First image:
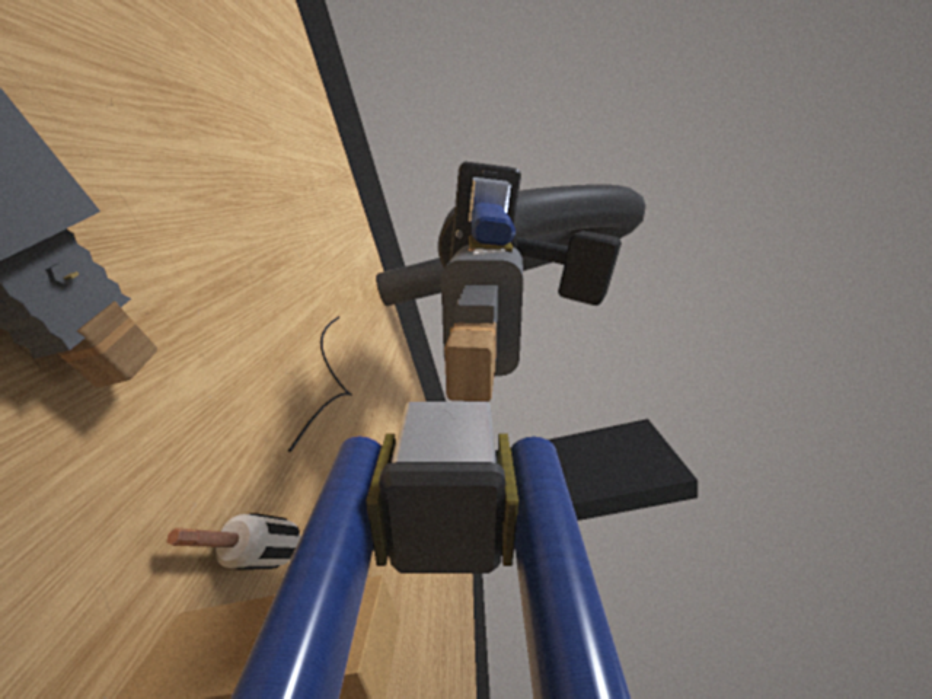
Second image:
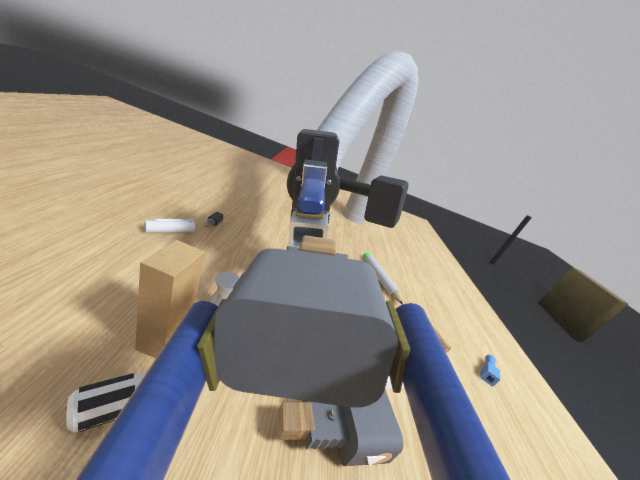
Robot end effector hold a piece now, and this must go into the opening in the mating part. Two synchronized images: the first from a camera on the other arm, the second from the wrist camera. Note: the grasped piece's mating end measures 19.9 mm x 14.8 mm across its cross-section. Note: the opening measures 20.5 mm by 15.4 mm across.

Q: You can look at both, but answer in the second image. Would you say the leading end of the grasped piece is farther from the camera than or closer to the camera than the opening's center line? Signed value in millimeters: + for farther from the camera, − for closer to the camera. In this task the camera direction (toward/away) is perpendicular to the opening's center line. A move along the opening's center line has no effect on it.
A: -5
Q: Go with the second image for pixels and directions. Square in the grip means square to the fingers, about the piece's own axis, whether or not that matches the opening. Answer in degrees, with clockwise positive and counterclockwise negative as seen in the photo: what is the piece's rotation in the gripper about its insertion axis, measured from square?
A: +7.3°
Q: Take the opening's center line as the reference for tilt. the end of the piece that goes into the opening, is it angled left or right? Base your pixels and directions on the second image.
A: right
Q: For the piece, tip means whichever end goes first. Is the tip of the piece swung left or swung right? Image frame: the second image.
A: It's swung right.
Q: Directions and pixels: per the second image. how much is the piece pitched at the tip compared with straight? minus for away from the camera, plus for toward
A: -6.9°
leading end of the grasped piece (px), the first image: (468, 375)
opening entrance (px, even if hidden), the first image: (448, 443)
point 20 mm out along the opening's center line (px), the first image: (451, 400)
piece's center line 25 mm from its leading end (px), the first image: (475, 344)
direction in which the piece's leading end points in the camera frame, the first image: [-0.12, 0.40, -0.91]
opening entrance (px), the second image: (307, 237)
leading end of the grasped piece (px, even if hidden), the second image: (318, 248)
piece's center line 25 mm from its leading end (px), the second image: (315, 265)
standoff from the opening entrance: 24 mm
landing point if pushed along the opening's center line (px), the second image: (318, 232)
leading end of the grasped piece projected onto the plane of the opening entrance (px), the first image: (468, 422)
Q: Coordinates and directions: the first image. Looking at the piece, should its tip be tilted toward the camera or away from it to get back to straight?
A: away
